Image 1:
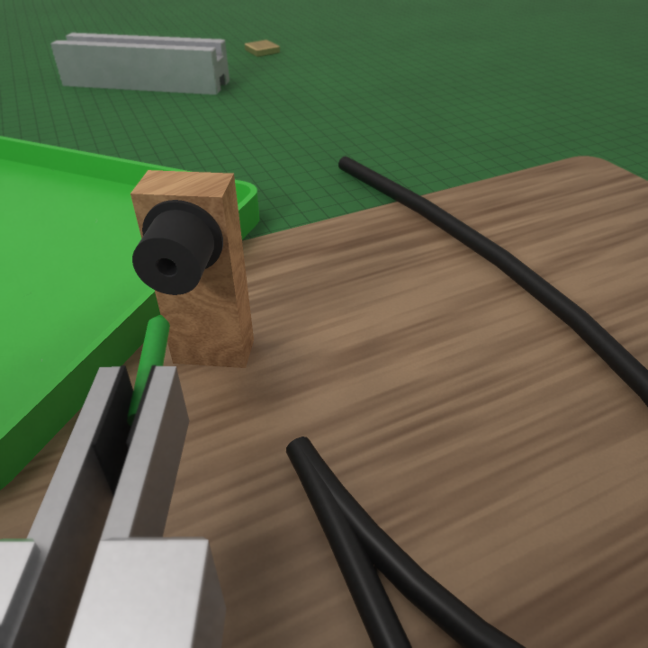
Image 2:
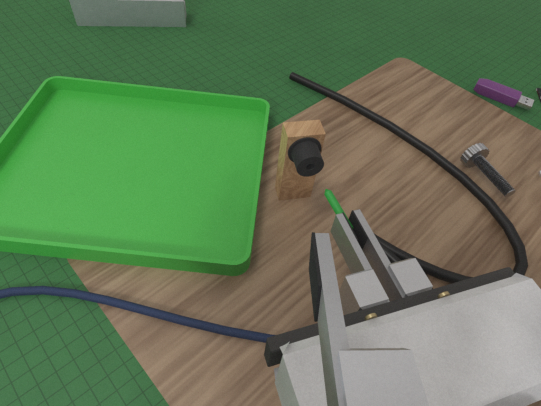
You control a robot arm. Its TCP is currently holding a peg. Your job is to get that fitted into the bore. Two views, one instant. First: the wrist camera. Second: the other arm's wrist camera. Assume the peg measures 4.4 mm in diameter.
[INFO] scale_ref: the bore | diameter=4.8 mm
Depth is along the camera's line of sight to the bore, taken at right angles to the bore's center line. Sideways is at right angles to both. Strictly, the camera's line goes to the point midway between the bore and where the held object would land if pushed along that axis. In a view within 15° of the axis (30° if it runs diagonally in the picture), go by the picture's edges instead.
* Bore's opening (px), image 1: (166, 267)
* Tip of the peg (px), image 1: (160, 316)
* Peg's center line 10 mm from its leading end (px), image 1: (153, 350)
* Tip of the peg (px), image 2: (325, 189)
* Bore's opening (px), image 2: (310, 167)
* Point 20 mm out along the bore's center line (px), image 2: (320, 194)
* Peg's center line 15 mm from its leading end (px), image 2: (338, 211)
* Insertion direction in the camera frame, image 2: [-0.20, -0.77, 0.60]
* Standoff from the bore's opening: 17.0 mm
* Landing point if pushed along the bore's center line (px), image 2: (317, 166)
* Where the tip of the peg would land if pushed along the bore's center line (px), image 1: (184, 269)

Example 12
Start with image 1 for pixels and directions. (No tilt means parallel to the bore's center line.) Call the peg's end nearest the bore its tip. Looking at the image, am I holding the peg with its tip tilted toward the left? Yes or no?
Yes

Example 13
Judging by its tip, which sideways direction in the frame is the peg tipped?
Left
